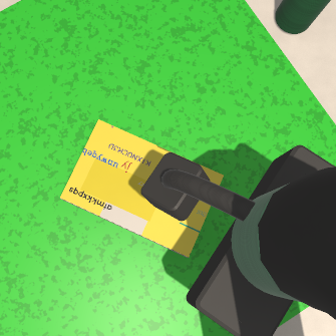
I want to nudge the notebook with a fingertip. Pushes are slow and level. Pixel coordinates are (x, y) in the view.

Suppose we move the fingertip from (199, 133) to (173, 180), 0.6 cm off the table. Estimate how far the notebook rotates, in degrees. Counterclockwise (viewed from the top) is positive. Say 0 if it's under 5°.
-16

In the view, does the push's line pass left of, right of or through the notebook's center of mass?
Right of it

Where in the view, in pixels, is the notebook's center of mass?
(142, 187)

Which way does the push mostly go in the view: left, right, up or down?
down
